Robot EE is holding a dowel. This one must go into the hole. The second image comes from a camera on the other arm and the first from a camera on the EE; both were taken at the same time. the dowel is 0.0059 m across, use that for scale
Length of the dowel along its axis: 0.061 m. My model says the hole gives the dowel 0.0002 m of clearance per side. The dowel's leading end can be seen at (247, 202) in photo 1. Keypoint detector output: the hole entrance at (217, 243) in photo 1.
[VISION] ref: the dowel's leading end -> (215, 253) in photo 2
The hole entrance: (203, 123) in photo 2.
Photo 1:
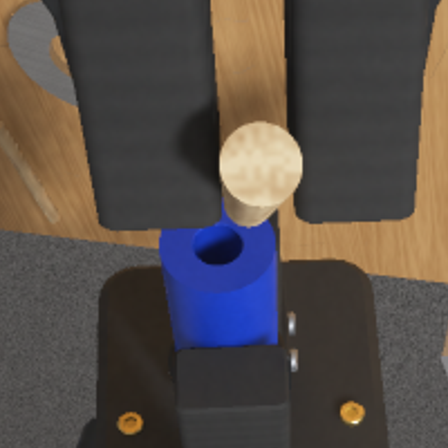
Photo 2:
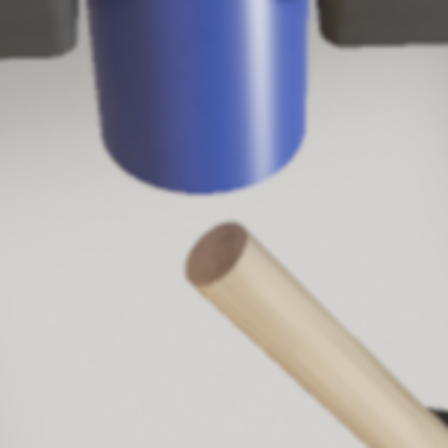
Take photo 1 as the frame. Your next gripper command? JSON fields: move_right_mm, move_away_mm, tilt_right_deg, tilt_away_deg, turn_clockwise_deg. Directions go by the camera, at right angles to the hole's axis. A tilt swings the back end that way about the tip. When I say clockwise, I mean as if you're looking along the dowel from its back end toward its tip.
{"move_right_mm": -4.1, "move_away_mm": 0.6, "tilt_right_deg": 0, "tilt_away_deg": 35, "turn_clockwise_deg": 0}
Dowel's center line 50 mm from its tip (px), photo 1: (257, 174)
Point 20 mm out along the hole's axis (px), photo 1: (207, 141)
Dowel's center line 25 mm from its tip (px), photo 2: (390, 421)
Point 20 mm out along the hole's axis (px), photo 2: (212, 311)
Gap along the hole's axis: 0.009 m
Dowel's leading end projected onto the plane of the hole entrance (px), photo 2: (211, 162)
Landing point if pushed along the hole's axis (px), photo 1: (250, 245)
